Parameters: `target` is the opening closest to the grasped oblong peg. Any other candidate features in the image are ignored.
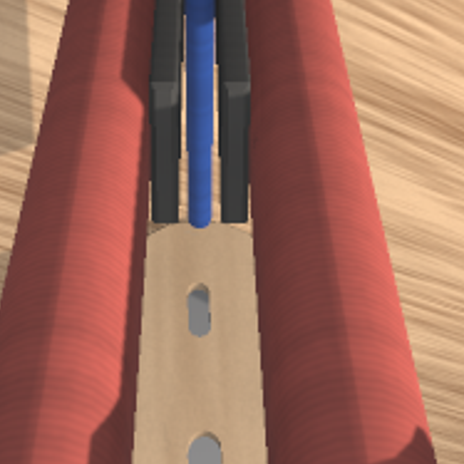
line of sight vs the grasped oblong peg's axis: 29.6 degrees
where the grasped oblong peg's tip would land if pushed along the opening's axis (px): (199, 314)
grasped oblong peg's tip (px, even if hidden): (199, 201)
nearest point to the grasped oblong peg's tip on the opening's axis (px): (199, 195)
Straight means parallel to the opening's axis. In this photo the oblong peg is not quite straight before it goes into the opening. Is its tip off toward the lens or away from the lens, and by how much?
Toward the lens, 2.5°
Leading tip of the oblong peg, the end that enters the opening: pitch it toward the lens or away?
Away
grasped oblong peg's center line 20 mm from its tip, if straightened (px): (199, 129)
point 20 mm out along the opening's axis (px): (199, 258)
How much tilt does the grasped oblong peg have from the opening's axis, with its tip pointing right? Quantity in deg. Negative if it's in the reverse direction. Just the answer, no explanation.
0.1
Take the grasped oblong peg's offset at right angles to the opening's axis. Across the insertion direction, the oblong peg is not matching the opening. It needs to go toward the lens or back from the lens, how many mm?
Back from the lens, 0.9 mm.
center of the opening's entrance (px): (199, 309)
